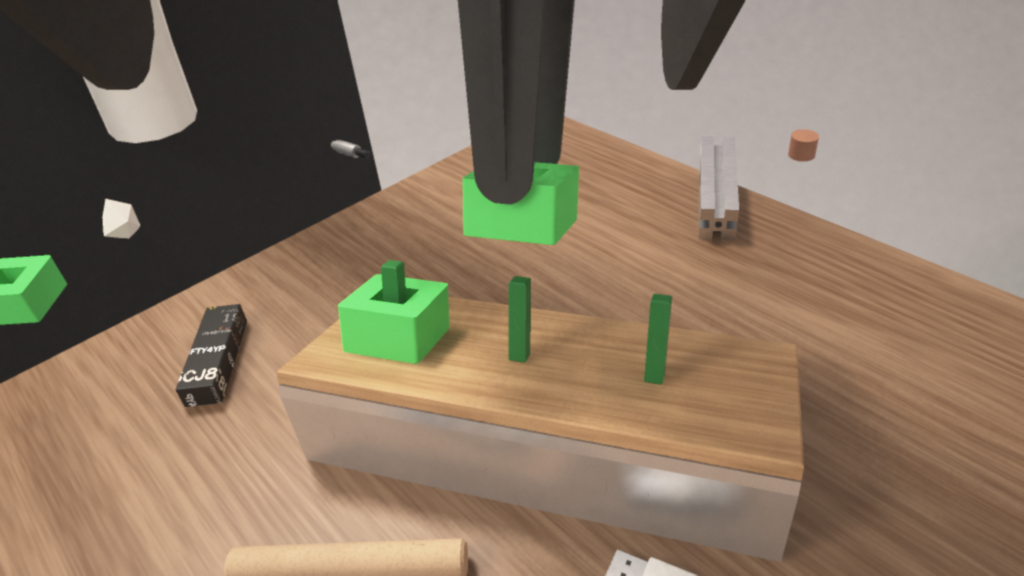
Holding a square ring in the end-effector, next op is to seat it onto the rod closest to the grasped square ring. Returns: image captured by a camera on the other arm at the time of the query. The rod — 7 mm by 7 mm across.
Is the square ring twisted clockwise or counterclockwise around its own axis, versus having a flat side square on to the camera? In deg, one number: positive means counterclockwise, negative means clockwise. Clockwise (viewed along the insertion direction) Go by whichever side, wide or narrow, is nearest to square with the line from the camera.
-17
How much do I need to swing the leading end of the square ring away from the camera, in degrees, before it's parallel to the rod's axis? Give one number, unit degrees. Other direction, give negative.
3
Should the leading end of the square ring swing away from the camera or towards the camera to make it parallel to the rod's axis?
away
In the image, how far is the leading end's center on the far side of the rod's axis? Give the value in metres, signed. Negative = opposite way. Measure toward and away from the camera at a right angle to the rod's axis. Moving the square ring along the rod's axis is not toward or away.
-0.0010
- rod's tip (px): (519, 279)
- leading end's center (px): (522, 227)
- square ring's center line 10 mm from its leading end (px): (522, 200)
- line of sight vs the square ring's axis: 73°
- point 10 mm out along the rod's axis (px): (519, 255)
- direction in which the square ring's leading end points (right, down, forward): [-0.01, 0.93, 0.37]
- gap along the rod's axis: 0.0214 m
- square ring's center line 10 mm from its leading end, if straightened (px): (522, 201)
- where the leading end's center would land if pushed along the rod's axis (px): (521, 280)
